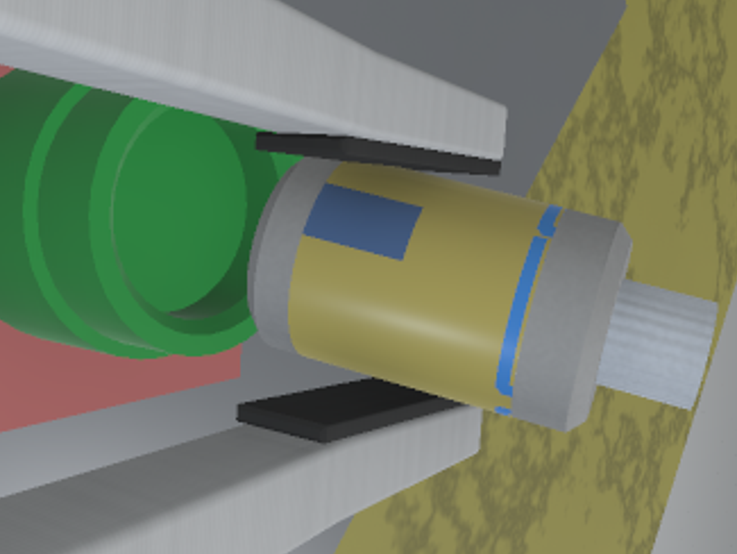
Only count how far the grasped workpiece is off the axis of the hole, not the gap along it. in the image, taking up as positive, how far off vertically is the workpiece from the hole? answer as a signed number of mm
-3 mm

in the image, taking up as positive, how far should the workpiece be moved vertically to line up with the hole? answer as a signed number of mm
+3 mm

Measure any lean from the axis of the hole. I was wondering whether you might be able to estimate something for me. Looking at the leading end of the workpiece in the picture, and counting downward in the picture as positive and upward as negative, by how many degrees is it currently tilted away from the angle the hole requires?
-8°

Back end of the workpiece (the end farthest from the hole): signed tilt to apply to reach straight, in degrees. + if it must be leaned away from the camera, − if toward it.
-20°

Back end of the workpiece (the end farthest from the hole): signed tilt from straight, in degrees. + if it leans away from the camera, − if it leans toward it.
20°

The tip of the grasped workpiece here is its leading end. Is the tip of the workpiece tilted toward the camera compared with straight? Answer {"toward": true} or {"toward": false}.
{"toward": true}
